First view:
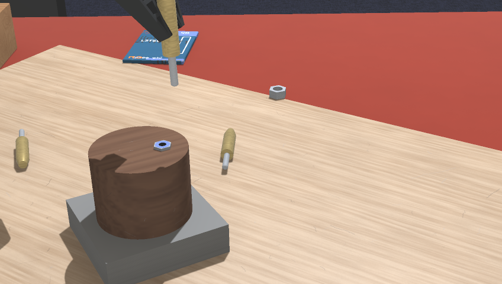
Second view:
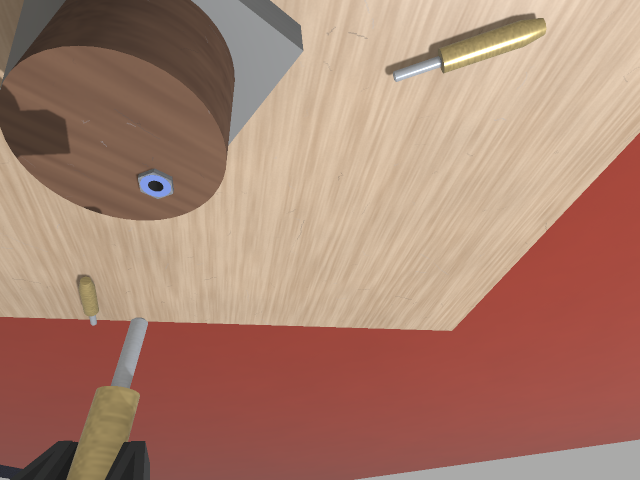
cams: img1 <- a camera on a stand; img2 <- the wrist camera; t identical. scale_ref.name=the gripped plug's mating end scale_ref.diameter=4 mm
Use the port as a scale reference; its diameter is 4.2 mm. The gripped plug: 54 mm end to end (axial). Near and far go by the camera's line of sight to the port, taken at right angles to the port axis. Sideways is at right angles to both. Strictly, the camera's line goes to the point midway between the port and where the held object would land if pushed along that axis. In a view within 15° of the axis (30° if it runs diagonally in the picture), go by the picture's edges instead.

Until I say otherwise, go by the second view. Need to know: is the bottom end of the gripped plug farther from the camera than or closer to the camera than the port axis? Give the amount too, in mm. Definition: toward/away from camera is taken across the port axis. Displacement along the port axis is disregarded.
10 mm farther

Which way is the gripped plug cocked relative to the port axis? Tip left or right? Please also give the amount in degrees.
3.5° right
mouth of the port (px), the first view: (162, 144)
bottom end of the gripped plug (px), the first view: (174, 85)
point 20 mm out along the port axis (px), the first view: (159, 111)
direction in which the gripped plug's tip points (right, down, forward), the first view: [0.04, 0.85, 0.52]
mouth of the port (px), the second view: (155, 186)
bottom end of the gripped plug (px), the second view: (140, 320)
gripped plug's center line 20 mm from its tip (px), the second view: (115, 402)
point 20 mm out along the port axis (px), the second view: (141, 240)
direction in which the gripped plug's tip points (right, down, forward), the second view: [0.00, -0.77, 0.63]
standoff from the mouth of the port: 37 mm
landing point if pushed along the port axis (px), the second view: (164, 211)
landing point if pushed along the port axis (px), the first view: (179, 147)

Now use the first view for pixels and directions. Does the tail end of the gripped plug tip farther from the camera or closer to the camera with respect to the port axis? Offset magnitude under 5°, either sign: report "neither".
neither

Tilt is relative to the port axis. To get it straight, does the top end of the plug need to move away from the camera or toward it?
Away

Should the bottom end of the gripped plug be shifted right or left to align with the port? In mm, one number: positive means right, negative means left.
-9

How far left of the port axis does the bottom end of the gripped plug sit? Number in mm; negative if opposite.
-9
